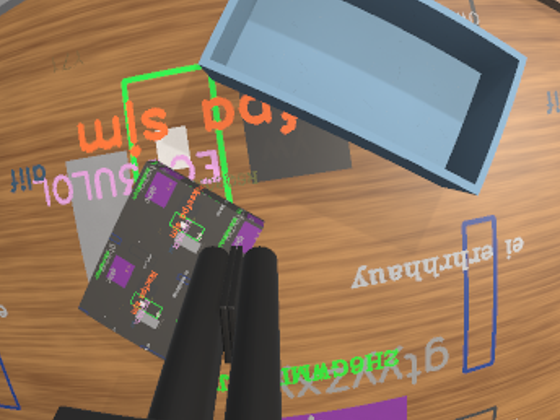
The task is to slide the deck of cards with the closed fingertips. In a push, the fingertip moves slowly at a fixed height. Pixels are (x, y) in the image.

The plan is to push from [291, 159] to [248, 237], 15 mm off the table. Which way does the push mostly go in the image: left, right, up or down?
down

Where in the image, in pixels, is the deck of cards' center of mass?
[166, 267]

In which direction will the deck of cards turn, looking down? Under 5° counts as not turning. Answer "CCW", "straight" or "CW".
CW
